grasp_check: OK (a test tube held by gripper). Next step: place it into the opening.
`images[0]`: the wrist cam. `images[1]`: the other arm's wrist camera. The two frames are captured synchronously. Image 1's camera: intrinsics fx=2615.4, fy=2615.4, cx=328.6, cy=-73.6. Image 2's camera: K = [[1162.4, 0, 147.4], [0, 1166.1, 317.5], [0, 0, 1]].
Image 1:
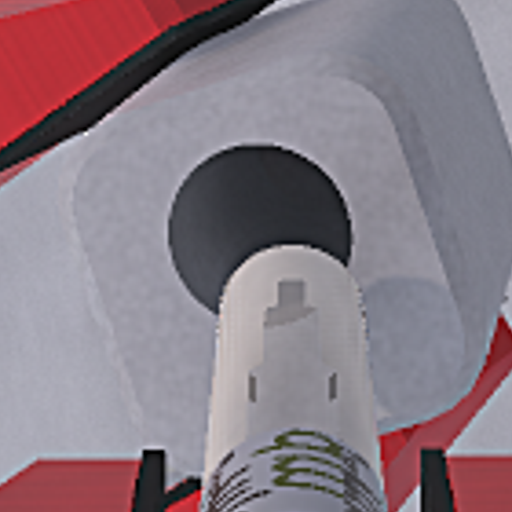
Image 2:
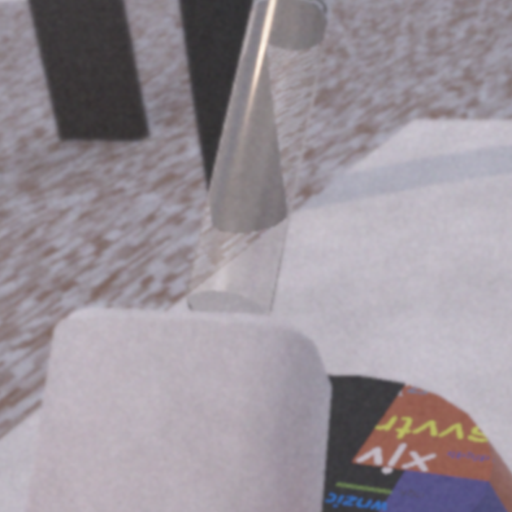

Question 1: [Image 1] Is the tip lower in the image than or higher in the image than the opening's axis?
Lower
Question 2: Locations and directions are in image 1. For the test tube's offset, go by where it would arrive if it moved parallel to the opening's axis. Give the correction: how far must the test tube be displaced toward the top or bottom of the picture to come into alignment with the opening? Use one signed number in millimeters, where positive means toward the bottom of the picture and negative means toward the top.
-3.8 mm
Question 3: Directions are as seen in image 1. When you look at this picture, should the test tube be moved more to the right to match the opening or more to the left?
left
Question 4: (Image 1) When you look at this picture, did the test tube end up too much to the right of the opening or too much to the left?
right
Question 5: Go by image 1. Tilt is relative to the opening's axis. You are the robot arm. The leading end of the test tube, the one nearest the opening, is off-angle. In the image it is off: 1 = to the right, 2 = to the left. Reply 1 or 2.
2
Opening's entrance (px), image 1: (259, 235)
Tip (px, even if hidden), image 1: (292, 312)
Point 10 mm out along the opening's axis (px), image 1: (233, 271)
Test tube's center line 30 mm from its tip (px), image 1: (293, 461)
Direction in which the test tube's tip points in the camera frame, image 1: [-0.02, -0.12, 0.99]
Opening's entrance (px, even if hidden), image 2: (175, 348)
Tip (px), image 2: (226, 310)
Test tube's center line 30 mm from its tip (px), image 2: (276, 83)
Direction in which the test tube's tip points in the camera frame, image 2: [-0.22, 0.88, -0.42]
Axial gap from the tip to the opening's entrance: 4.9 mm
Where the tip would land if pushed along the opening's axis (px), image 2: (221, 355)
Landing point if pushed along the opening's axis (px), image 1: (303, 293)
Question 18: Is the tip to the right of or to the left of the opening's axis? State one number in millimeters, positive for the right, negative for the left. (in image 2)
4.8
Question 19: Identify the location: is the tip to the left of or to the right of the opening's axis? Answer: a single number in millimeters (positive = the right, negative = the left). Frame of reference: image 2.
4.8
